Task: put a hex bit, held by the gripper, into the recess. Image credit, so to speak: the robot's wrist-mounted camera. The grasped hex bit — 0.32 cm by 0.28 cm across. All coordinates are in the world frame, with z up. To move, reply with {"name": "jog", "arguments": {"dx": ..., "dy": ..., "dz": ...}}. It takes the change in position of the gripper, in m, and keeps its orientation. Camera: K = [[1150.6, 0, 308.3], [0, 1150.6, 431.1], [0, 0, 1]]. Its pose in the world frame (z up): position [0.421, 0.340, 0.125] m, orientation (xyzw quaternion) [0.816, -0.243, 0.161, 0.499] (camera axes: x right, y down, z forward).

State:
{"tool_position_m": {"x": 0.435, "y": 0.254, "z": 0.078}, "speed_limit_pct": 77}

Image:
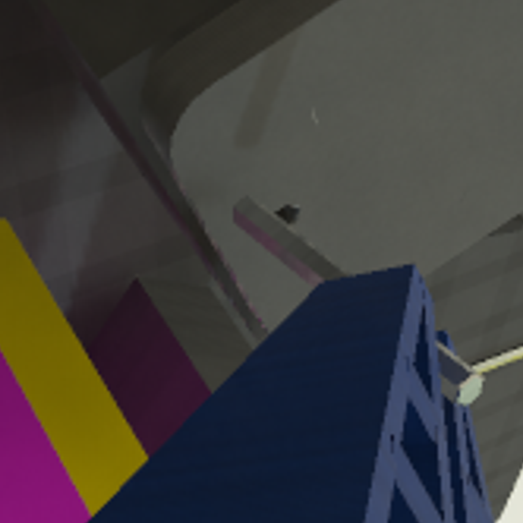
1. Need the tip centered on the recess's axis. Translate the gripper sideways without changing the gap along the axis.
{"name": "jog", "arguments": {"dx": 0.004, "dy": -0.009, "dz": 0.000}}
